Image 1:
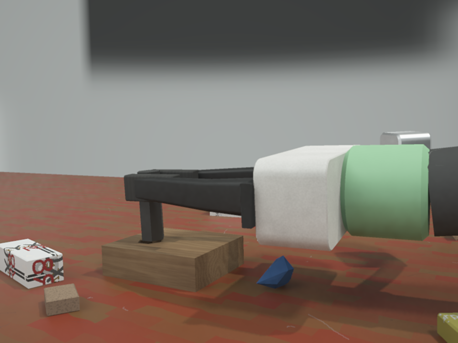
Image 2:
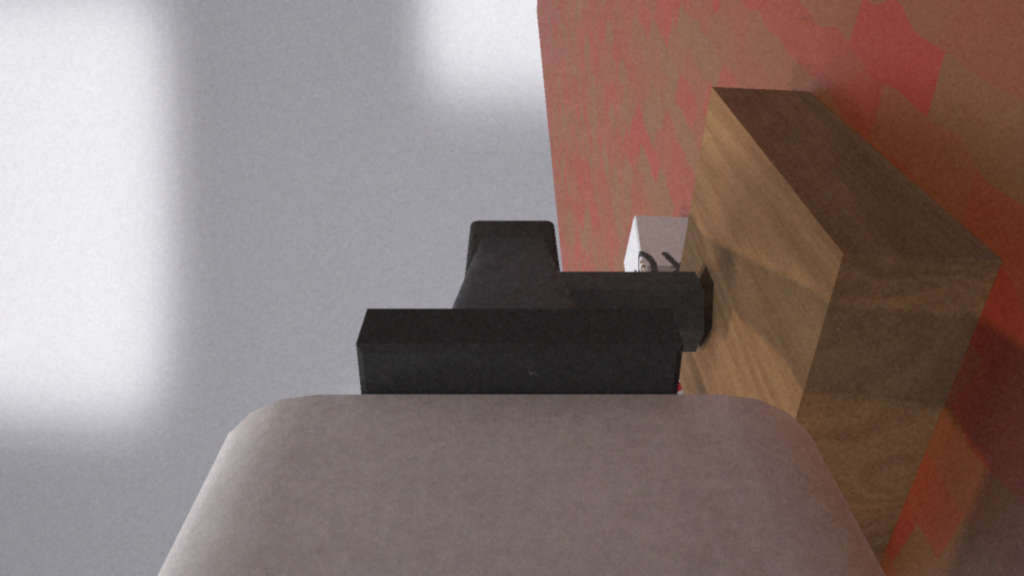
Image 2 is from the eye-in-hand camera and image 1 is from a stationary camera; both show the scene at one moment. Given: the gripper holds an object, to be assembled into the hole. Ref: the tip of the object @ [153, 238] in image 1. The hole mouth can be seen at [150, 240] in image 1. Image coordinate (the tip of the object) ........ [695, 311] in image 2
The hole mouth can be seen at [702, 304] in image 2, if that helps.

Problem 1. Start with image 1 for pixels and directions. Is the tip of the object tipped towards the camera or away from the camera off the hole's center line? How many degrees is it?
Away, 2°

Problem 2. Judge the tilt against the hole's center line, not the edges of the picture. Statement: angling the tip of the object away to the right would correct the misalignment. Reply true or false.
false

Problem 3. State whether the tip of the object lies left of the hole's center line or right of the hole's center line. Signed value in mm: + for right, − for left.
2.2

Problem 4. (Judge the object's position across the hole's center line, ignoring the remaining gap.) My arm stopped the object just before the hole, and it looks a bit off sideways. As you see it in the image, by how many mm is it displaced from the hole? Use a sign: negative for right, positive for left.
-2.2 mm

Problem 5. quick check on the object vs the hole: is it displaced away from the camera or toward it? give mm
toward the camera, 1.9 mm

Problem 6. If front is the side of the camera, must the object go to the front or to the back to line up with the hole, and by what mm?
To the back, 1.9 mm.
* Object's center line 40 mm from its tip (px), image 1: [149, 183]
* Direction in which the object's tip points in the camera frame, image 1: [0.05, 0.99, 0.11]
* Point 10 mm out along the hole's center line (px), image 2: [656, 302]
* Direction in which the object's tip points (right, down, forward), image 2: [1.00, 0.00, 0.00]
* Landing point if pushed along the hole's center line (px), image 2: [705, 311]
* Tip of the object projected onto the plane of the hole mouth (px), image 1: [153, 241]

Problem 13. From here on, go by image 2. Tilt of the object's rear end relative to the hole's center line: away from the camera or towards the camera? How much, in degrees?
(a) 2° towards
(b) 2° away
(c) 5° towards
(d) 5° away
b
